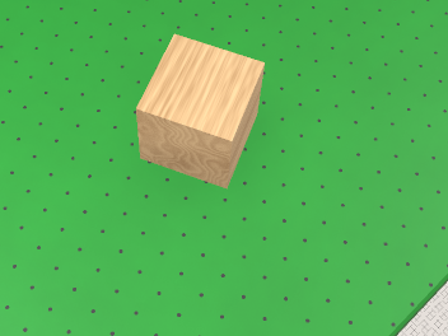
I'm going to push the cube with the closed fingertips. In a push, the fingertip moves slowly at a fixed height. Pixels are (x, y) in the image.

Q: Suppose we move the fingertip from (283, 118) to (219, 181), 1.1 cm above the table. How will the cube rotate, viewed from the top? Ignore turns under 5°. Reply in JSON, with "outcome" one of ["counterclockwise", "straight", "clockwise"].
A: {"outcome": "clockwise"}
